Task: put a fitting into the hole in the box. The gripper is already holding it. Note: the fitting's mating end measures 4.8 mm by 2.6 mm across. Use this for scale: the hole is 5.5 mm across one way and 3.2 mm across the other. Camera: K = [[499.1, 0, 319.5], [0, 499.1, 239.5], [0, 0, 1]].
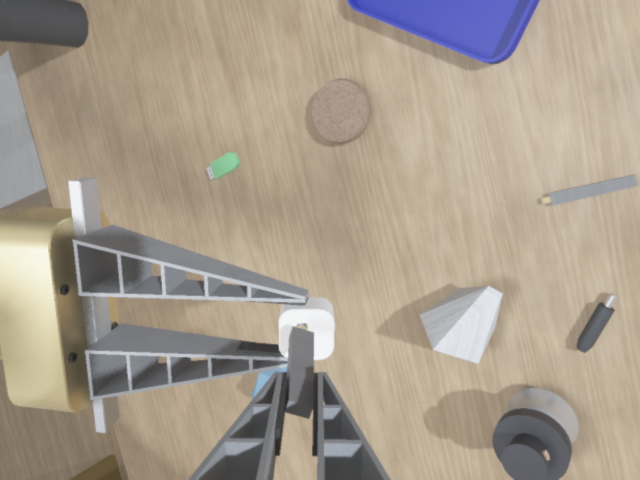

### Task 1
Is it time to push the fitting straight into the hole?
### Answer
Not yet. Twist the fitting 17 degrees counterclockwise, as seen from its tail end. Then push it straight in.
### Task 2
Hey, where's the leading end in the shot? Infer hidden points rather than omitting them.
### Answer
[301, 328]
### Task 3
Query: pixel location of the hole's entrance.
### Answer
[302, 326]
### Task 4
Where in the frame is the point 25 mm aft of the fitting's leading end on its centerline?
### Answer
[301, 354]
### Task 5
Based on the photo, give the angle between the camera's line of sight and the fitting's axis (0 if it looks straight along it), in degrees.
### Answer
24
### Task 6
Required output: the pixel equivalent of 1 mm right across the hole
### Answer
2.2
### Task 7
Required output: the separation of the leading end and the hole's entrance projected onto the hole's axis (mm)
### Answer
2.0
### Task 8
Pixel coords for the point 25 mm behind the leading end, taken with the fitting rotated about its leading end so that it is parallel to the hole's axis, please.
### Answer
[300, 354]
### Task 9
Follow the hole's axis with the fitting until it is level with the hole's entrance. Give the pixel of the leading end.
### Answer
[302, 326]
